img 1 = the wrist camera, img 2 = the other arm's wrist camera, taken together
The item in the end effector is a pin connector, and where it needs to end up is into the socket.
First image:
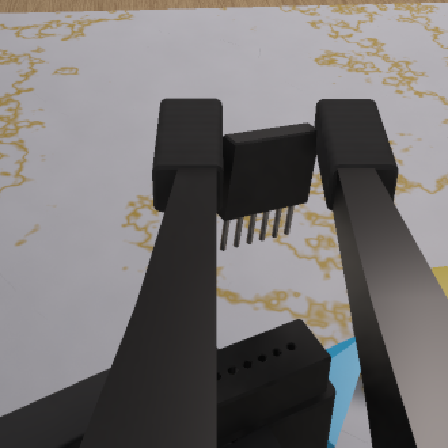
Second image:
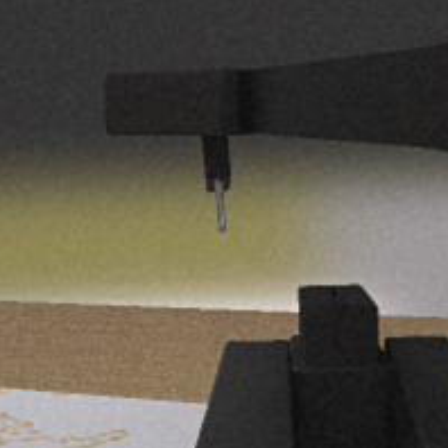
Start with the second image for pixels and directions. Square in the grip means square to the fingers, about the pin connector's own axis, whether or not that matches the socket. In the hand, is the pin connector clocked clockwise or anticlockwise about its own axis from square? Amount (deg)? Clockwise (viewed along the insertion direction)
31 degrees anticlockwise
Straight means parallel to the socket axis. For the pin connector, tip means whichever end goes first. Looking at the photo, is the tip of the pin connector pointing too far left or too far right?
It's pointing too far right.
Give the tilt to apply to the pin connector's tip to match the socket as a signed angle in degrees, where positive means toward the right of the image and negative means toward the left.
-4°
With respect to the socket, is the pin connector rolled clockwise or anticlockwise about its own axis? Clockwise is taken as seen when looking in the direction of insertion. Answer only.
anticlockwise
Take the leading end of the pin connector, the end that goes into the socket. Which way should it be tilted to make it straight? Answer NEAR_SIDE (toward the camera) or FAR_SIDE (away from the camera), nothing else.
FAR_SIDE
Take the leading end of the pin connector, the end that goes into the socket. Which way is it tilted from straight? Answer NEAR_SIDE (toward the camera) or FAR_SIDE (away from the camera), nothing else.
NEAR_SIDE
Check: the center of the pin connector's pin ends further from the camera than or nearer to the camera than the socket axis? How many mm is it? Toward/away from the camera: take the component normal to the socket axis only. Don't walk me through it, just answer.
7.9 mm further
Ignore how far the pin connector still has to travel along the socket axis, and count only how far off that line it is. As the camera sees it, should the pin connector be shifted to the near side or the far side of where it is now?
the near side
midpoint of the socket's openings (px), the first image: (255, 360)
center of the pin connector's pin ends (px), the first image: (255, 240)
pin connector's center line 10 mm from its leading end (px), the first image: (264, 187)
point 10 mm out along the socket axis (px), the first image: (259, 311)
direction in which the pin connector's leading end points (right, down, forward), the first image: [-0.15, 0.93, 0.35]
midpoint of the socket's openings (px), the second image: (334, 294)
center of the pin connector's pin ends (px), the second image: (222, 229)
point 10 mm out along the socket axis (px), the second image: (332, 219)
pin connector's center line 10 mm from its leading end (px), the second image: (216, 159)
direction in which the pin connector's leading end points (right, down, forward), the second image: [0.10, 0.99, -0.14]
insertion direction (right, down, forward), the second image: [0.03, 1.00, -0.01]
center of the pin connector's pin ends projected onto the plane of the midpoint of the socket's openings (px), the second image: (224, 290)
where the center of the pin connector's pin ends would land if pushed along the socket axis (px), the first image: (252, 281)
